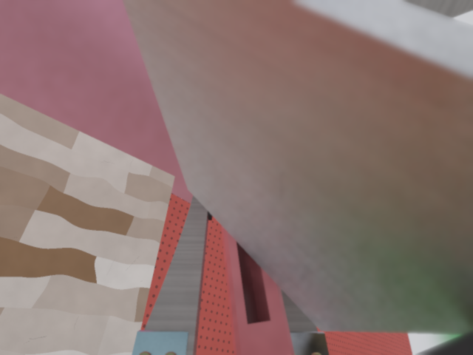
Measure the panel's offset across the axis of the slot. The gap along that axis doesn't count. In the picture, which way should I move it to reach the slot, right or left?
left
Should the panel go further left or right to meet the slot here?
left
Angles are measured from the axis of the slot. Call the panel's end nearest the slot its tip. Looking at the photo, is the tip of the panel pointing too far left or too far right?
It's pointing too far right.
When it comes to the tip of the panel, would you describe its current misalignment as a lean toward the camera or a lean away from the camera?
Away
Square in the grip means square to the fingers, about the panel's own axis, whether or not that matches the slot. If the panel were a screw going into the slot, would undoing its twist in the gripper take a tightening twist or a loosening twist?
It would take a tightening twist of 24 degrees.
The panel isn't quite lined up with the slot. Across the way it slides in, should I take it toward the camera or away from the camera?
away
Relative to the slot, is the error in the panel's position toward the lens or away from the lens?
Toward the lens
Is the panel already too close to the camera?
Yes
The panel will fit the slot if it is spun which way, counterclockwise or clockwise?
clockwise
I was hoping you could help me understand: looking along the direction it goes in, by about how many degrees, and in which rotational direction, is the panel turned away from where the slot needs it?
35° counterclockwise
